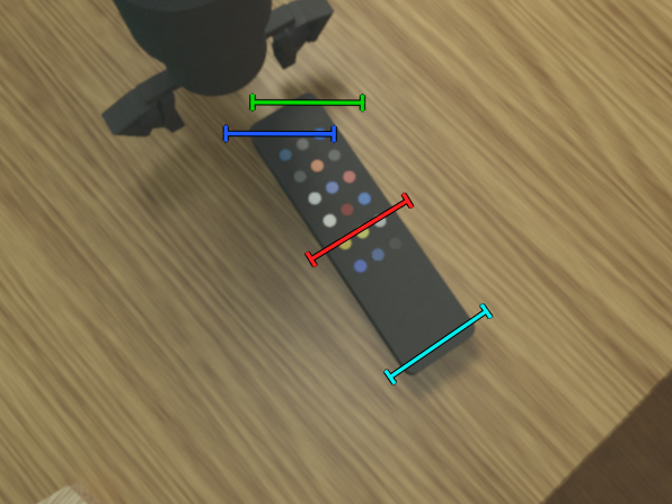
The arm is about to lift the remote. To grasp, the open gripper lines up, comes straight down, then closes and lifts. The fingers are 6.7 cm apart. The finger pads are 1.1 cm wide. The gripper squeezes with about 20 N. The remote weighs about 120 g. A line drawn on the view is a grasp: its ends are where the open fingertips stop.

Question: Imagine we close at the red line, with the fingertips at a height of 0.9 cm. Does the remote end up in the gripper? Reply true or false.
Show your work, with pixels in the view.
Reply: Open fingertips: (311, 259) and (407, 200)
Way in: clear.
The fingers overlap it by 0.9 cm from their tips.
Width at the pads: 4.5 cm
Once gripped, the pads press on it head-on.
Weight: about 120 g
Center of mass: (358, 230), 0.1 cm horizontally from the middle of where it's gripped
The pads can hold that.
Answer: true
